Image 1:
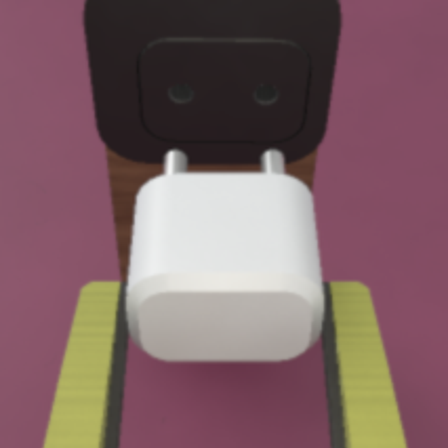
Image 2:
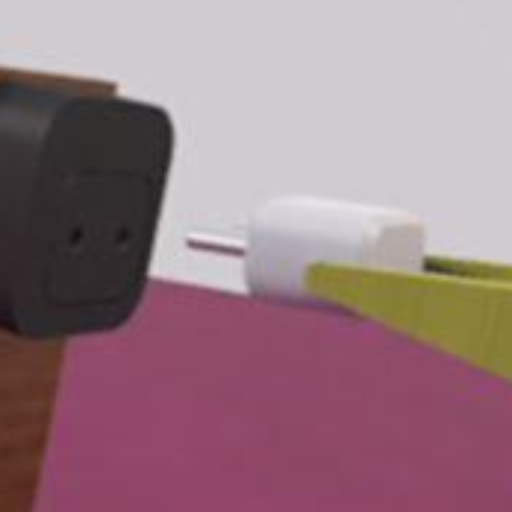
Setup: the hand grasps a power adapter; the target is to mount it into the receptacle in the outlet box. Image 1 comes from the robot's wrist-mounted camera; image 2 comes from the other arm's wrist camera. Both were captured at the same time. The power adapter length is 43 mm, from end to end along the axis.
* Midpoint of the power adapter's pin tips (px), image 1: (224, 157)
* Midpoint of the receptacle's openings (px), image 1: (223, 93)
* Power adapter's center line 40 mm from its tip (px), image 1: (225, 312)
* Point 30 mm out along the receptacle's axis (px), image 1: (223, 192)
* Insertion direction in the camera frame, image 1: [0.00, -0.75, 0.66]
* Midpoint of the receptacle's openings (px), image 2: (101, 238)
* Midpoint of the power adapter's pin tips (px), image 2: (211, 236)
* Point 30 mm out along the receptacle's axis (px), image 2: (214, 272)
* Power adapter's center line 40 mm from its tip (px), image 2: (382, 264)
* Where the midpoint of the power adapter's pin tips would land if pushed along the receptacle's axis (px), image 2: (107, 206)
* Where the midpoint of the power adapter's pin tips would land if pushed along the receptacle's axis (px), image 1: (224, 68)
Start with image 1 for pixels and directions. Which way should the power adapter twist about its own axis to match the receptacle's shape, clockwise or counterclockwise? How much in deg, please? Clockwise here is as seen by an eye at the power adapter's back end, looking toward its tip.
Clockwise, 1°
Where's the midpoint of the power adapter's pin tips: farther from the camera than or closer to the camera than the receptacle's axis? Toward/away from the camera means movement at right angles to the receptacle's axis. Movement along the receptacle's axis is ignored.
Closer
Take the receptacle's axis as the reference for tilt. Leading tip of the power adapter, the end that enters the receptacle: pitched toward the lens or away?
Away
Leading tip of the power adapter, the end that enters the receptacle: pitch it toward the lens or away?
Toward the lens
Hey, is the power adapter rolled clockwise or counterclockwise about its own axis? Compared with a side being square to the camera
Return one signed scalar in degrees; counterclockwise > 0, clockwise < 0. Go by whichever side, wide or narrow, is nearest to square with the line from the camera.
0
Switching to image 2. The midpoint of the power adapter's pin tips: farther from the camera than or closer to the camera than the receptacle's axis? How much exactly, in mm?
Closer, 1.2 mm
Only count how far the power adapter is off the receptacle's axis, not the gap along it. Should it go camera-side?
No.
